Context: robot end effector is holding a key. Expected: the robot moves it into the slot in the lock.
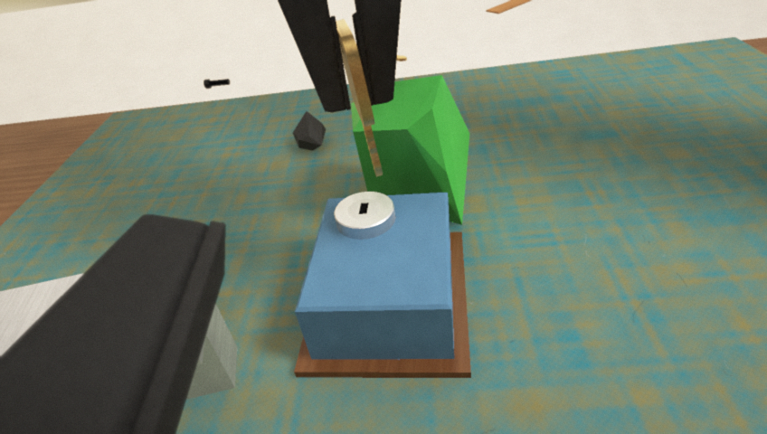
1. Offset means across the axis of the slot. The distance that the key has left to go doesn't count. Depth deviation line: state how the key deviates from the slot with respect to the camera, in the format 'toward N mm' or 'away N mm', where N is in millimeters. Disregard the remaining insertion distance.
toward 3 mm
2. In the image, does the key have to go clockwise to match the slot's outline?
Yes.
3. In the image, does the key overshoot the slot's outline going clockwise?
No.
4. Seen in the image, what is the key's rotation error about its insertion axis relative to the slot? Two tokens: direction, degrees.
anticlockwise 17
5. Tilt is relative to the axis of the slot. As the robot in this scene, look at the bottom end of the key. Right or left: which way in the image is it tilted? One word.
right
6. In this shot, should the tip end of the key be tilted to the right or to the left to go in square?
It should be tilted to the left.
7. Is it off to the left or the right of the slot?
right
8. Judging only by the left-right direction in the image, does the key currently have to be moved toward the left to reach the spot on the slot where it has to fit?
Yes
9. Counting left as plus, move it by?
8 mm
